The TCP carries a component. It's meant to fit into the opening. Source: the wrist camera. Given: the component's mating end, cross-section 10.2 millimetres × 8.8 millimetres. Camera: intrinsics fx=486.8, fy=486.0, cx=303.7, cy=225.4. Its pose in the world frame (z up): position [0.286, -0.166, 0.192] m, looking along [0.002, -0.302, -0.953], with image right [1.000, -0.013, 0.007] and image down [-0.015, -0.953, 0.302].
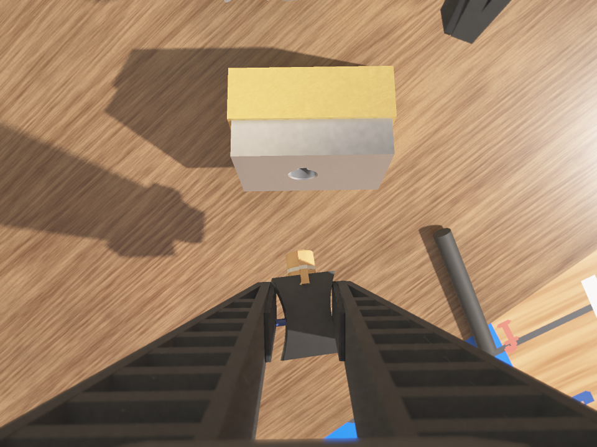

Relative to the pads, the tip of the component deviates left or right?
Left
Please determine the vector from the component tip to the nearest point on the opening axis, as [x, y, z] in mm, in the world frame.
[1.6, 0.1, 0.2]
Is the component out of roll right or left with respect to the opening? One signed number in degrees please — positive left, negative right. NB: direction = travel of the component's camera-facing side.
-6
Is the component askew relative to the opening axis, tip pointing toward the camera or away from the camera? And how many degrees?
0°
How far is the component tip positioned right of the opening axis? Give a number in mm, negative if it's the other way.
-1.6
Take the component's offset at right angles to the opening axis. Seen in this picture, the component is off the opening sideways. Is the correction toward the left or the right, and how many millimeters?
Toward the right, 1.6 mm
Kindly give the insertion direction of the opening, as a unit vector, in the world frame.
[0.00, 0.85, -0.52]
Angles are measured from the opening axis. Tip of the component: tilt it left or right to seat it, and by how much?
Right by 7°
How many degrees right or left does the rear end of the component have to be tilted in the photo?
7° left.
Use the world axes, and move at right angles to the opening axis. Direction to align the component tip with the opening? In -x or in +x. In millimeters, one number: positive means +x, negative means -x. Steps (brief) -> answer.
Move right ≈ 1.6 mm, along [1.00, 0.00, 0.00]
Move away from the camera ≈ -0.3 mm, along [0.00, -0.52, -0.85]
x: 1.6 × 1.0 + -0.3 × 0.0 = 1.6 mm
Answer: 1.6
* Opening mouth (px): [302, 174]
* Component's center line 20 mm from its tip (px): [307, 316]
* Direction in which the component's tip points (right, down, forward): [-0.14, -0.96, 0.24]
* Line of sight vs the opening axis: 70°
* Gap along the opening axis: 26.3 mm
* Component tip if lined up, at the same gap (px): [304, 253]
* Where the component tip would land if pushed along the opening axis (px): [298, 175]
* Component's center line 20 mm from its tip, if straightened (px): [299, 316]
